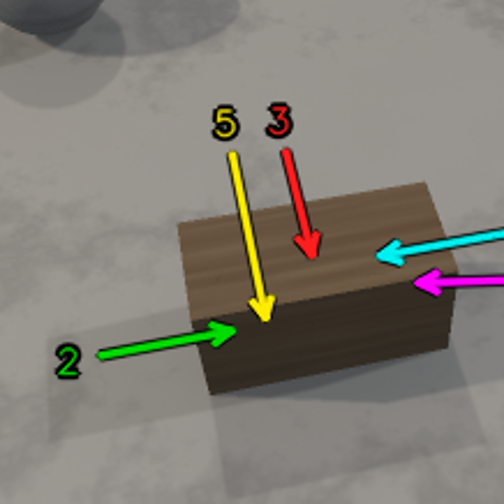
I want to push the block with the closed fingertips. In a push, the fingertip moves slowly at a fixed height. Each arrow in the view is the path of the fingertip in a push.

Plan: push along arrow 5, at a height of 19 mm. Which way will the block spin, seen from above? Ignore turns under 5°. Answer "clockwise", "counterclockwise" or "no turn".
counterclockwise
